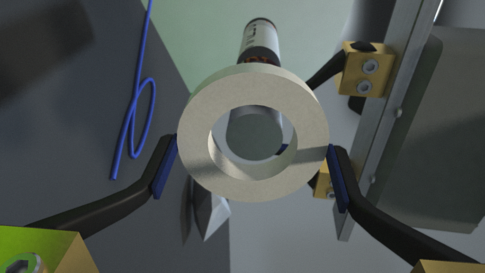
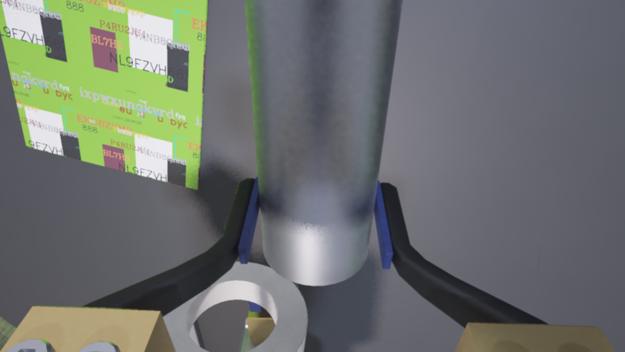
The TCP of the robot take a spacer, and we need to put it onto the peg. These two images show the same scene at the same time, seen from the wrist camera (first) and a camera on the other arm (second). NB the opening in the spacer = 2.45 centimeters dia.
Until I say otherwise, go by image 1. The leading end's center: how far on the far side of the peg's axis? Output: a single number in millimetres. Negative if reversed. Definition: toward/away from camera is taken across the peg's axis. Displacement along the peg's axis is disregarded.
-22
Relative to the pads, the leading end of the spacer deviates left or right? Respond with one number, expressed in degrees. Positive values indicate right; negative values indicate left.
-3
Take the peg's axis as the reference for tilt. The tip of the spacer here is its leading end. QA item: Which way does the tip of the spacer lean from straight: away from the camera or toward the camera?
The tip leans 4° away from the camera.
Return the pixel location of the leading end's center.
(252, 131)
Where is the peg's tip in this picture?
(254, 138)
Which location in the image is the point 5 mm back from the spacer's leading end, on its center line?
(252, 139)
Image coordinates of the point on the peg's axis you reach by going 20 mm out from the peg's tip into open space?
(252, 169)
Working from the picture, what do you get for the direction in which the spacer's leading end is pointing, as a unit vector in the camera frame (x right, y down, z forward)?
[0.01, -0.51, 0.86]
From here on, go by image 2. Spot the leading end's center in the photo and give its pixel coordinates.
(233, 313)
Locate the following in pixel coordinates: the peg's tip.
(315, 244)
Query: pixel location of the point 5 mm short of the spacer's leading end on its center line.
(233, 325)
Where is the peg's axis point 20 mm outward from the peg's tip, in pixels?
(313, 300)
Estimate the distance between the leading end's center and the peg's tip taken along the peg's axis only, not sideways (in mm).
28
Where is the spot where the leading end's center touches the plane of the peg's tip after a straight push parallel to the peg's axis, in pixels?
(221, 238)
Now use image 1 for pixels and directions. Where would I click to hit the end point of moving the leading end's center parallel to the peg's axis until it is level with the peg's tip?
(255, 90)
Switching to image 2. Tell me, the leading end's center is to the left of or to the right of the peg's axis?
left
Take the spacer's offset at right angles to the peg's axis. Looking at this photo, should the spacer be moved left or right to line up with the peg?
It should be moved right.
